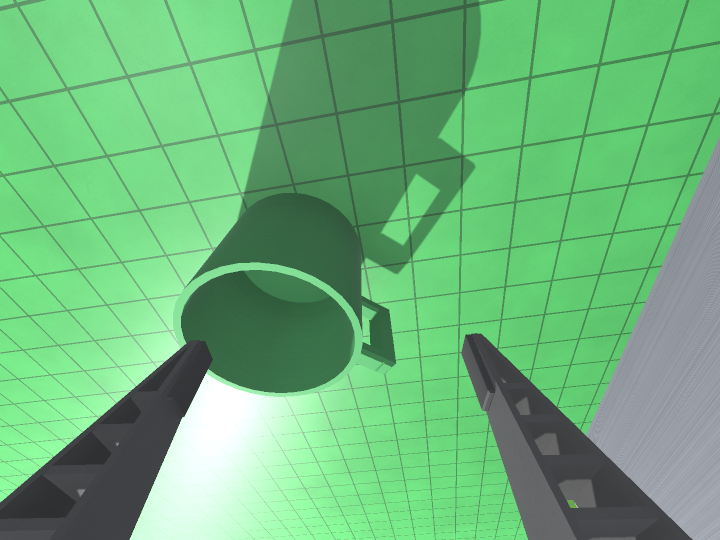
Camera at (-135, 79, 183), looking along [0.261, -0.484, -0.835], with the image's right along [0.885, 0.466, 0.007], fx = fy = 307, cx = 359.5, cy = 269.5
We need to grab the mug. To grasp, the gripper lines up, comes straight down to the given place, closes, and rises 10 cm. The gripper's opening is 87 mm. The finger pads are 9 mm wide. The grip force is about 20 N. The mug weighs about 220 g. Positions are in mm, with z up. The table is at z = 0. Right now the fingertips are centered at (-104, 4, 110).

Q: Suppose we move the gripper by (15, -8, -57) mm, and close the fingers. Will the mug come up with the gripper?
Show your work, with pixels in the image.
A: Open fingertips: (278, 285) and (444, 281)
Their height above the table: 53 mm
Way in: clear.
The fingers overlap it by 27 mm from their tips.
Width at the pads: 5 mm
Once gripped, the pads press on it head-on.
Weight: about 220 g
Center of mass: (297, 286), 38 mm horizontally from the middle of where it's gripped
The pads can hold that.
Answer: Yes.

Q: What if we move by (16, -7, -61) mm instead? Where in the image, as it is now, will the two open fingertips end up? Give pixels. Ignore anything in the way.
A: (282, 280) and (445, 275)

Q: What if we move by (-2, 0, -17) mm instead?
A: (221, 314) and (445, 308)
